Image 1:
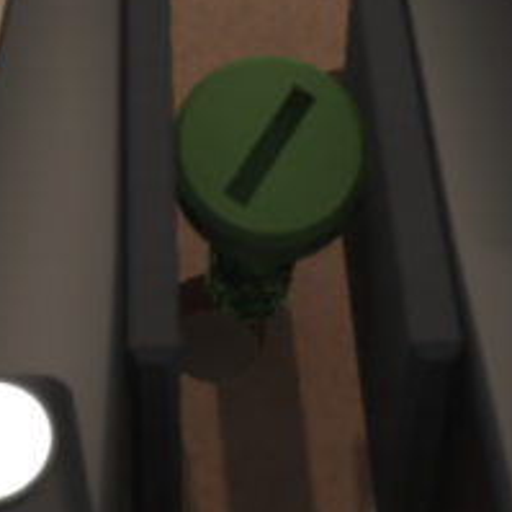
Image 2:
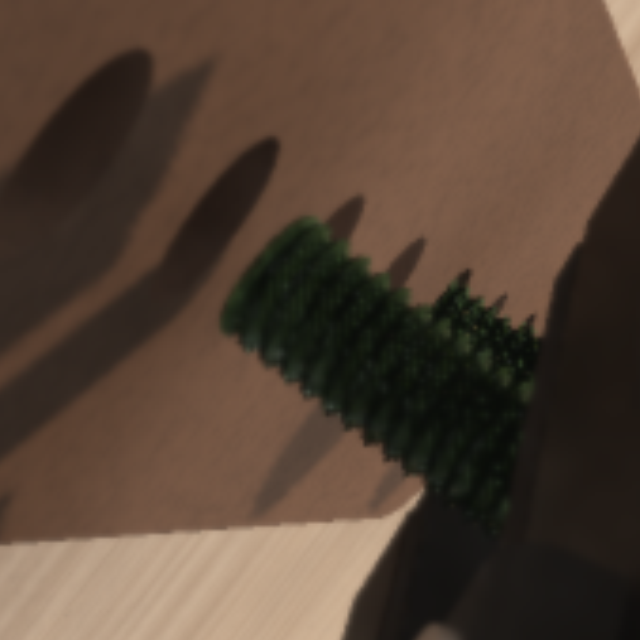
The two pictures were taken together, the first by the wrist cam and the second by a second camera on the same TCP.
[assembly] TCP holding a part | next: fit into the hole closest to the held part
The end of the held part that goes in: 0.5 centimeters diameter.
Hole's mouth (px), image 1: [211, 326]
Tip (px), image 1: [247, 281]
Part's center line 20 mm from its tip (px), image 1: [266, 166]
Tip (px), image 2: [265, 271]
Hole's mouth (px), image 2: [216, 221]
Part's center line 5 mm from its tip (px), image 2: [391, 371]
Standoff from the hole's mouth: 1.4 mm
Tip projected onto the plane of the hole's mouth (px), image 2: [227, 244]
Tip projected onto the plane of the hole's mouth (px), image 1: [246, 289]
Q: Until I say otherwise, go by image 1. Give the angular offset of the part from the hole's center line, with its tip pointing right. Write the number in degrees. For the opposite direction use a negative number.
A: -1
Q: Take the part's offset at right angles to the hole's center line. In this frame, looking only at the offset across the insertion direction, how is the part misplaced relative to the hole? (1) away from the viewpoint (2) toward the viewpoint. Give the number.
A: 1
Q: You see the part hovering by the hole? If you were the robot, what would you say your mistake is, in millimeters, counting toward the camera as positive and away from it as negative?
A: -2.4 mm
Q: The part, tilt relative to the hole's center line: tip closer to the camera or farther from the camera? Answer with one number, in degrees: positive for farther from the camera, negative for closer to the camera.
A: +2
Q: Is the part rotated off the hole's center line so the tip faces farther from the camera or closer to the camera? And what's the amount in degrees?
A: Farther, 2°
